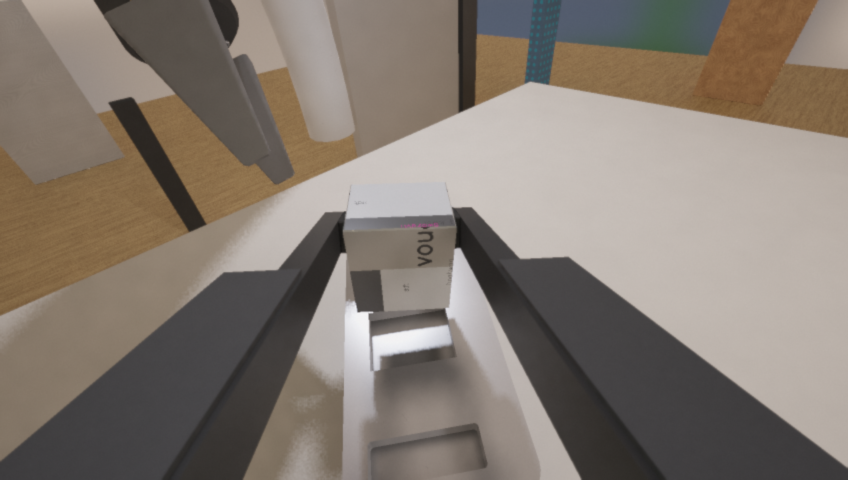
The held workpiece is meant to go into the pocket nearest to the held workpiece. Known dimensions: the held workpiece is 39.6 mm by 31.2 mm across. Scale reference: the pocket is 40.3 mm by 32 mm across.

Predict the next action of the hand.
Swing the held workpiece's back end 5 degrees to the left and 4 degrees nearer to the camera, pivoting on its leading end. Twist it 4 degrees anticlockwise, as seen from its back end. Move the held workpiece 11 mm nearer to the camera. Then guide it straight in.
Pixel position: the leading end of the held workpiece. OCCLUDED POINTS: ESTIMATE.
(402, 284)
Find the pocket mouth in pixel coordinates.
(409, 333)
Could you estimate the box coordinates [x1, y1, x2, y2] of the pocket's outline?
[367, 301, 456, 371]
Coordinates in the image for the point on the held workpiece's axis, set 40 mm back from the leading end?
(399, 214)
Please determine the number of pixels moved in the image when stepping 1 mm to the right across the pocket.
2.0
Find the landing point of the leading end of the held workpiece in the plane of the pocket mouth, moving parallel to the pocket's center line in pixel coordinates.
(407, 315)
